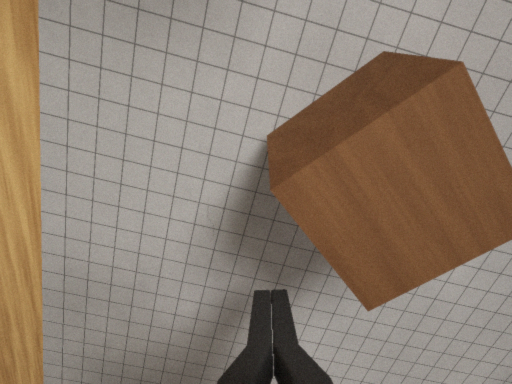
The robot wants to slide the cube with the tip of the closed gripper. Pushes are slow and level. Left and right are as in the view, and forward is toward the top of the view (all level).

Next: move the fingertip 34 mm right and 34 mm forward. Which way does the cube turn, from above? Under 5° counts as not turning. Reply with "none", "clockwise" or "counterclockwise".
counterclockwise

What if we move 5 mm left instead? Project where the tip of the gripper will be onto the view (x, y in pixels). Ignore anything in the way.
(258, 306)

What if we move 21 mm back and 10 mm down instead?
(269, 326)

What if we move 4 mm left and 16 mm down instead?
(261, 279)

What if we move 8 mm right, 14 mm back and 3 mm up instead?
(291, 340)
